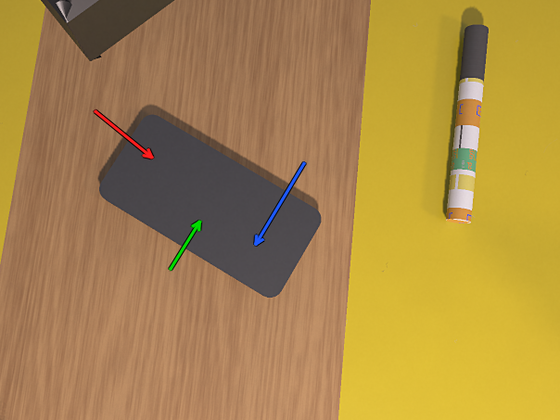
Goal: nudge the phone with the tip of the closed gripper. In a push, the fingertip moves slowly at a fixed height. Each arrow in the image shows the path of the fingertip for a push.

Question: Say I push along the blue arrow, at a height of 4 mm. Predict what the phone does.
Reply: It slides, and turns clockwise by about 30° (seen from above).

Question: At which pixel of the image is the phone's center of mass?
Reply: (210, 204)

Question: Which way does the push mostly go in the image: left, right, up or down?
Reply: down

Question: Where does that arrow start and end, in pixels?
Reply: From (304, 163) to (255, 244)
